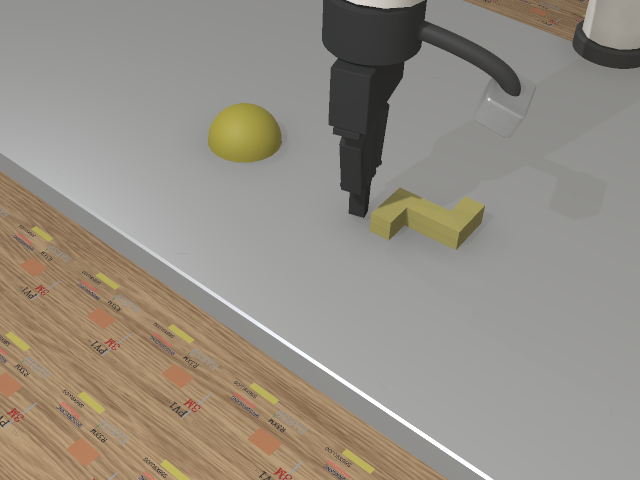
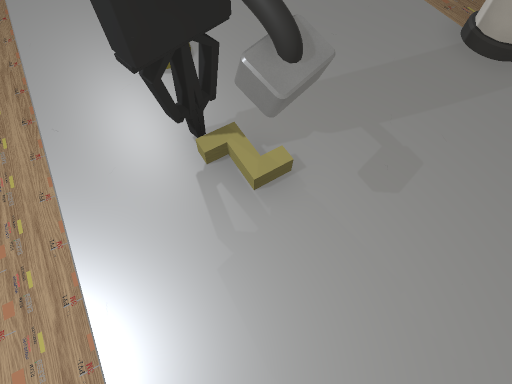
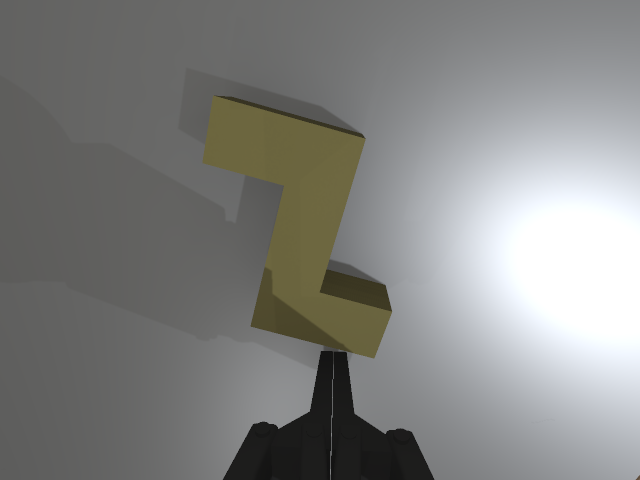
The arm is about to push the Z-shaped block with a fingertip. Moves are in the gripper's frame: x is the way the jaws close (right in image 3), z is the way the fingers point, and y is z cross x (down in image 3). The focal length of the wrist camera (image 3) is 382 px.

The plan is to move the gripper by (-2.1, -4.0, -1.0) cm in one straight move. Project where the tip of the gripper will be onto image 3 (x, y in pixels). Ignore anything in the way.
(275, 286)

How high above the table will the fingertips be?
1.5 cm

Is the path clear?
No

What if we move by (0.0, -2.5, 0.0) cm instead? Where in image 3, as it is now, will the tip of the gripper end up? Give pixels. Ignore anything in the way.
(334, 311)

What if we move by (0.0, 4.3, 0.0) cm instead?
(331, 447)

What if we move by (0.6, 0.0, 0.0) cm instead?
(348, 366)

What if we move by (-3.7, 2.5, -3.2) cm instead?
(225, 478)
